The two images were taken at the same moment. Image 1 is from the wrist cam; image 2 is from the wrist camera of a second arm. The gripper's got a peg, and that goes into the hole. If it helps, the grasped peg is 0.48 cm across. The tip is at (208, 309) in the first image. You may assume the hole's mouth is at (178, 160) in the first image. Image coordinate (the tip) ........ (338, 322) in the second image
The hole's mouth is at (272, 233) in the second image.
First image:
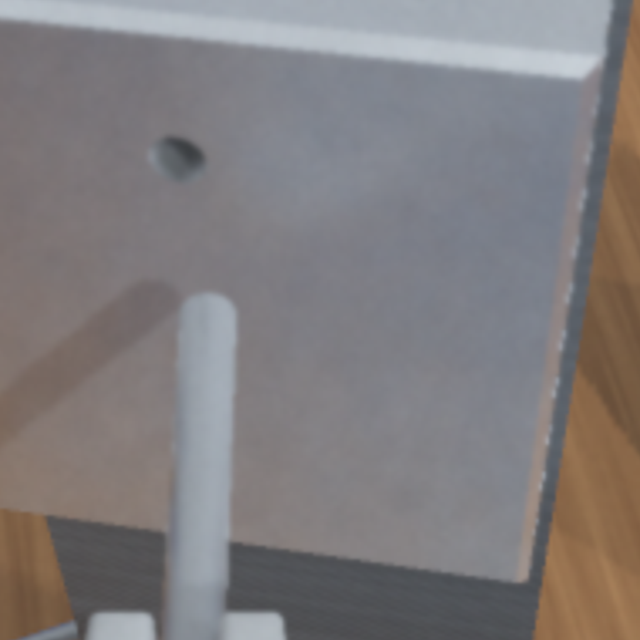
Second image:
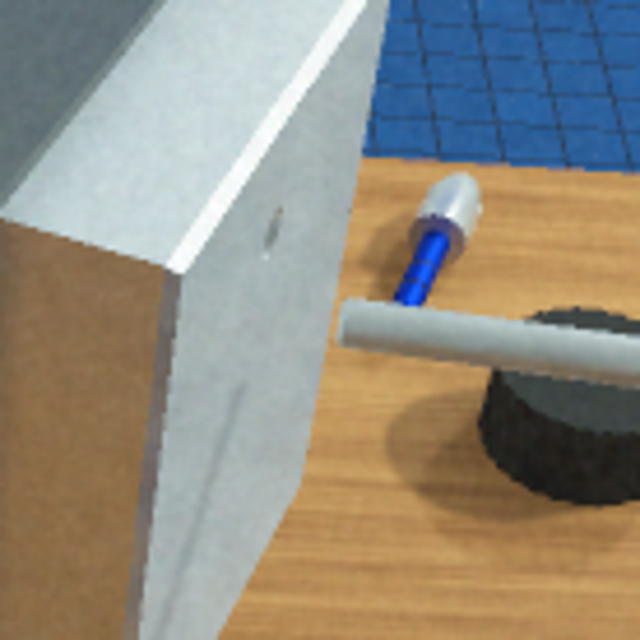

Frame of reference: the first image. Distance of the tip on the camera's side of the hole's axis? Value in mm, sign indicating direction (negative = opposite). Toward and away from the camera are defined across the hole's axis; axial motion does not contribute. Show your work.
The first image: tip at (208, 309), hole at (178, 160)
The second image: tip at (338, 322), hole at (272, 233)
Let g be the gap along the axis, d the offset away from the first image's camera, and s the offset to the right in the first image
s ≈ 6.3 mm
In the first image it looks 10.8 mm out along the axis: 0.71 g + 0.7 d - 0.02 s = 10.8
In the second image it looks 6.3 mm across the axis (down is positive): 0.96 d - 0.29 s = 6.3
Solving: g = 7.0 mm, d = 8.5 mm
=> -8.5
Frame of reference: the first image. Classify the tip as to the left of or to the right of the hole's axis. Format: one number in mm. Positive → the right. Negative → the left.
6.3
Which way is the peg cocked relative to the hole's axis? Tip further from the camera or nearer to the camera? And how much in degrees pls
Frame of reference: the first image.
further, 6°
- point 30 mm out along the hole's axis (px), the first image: (84, 438)
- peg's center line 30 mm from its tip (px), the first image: (195, 590)
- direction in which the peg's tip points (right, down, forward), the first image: [0.00, -0.83, 0.56]
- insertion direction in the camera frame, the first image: [0.19, -0.84, 0.51]
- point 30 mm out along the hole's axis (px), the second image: (588, 323)
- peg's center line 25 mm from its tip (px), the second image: (602, 357)
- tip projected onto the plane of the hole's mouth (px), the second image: (270, 301)
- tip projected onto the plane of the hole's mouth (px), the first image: (226, 251)
